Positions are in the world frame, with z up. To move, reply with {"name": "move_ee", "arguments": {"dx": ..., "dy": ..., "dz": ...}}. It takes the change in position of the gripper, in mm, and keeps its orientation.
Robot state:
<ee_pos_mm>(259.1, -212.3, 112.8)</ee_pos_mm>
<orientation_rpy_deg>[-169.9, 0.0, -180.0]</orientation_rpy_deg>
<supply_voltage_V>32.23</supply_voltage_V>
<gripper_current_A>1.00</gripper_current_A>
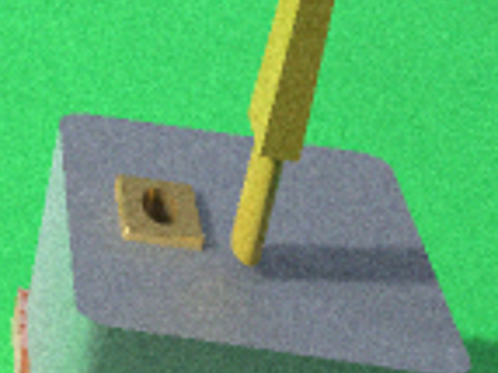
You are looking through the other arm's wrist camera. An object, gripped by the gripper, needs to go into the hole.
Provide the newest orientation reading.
[-169.9, 0.0, -180.0]
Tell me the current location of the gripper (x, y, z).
(259.1, -212.3, 112.8)
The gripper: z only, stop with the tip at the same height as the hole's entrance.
{"name": "move_ee", "arguments": {"dx": 0.0, "dy": 0.0, "dz": -0.4}}
